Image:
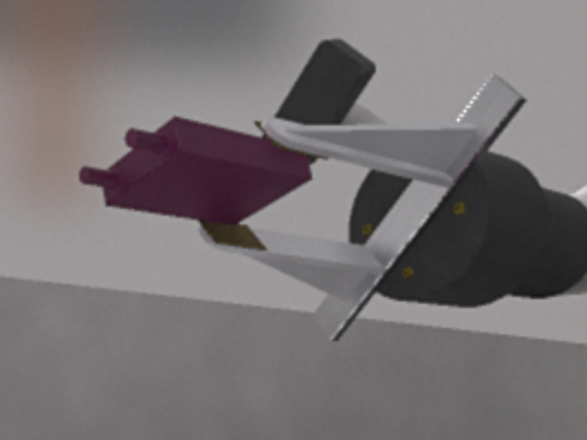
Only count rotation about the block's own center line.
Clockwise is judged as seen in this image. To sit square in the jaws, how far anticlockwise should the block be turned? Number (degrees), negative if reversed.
29
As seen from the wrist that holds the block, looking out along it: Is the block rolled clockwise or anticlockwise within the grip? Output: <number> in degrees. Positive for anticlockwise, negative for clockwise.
29
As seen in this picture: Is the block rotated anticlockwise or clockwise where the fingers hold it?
clockwise
